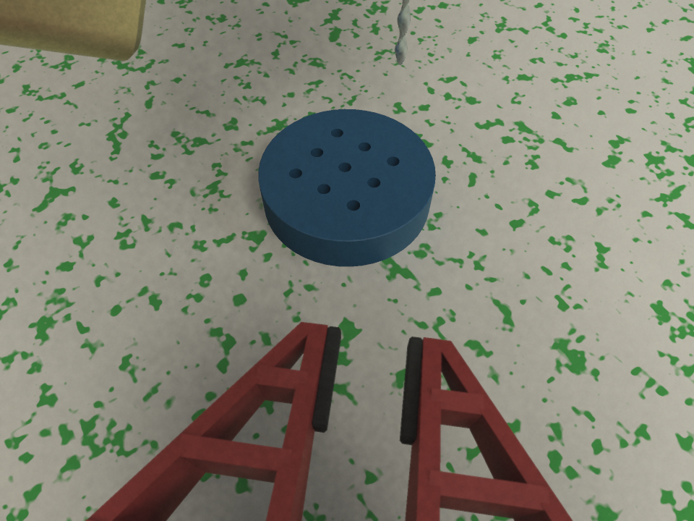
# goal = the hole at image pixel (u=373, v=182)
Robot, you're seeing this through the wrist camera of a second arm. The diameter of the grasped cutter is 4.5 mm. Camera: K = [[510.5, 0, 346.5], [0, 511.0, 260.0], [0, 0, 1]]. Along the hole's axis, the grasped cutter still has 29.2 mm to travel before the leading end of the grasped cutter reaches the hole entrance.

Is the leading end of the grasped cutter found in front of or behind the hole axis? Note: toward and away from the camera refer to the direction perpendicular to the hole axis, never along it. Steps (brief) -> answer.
Lower end at (399, 61), hole at (373, 182)
Gap along the axis ≈ 29.2 mm
Pushed straight in, it lands at (393, 123)
Its miss has a component of 60.7 px away from the viewer
Scale that way ≈ 1.82 px/mm
Offset = 60.7 / 1.82 = 33.4 mm
Final answer: behind

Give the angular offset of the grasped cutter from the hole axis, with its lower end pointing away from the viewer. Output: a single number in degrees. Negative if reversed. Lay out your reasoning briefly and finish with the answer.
Lower end at (399, 61)
20 mm back along its center line: (404, 8)
If it were straight, that would be at (404, 9)
The difference has a component of 1.0 px away from the viewer
At about 1.71 px/mm, that's 1.0 / 1.71 = 0.6 mm
Its back end leans asin(0.6 / 20) = 2° that way, so its lower end points toward the viewer
Final answer: -2

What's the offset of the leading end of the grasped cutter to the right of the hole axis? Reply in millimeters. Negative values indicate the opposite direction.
5.7

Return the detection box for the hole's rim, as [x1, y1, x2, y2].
[367, 177, 380, 187]

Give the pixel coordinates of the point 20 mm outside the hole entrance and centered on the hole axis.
(376, 143)

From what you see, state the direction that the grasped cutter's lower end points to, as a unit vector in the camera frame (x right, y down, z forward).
[0.00, 0.57, 0.82]

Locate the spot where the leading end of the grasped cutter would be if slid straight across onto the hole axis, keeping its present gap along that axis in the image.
(377, 123)
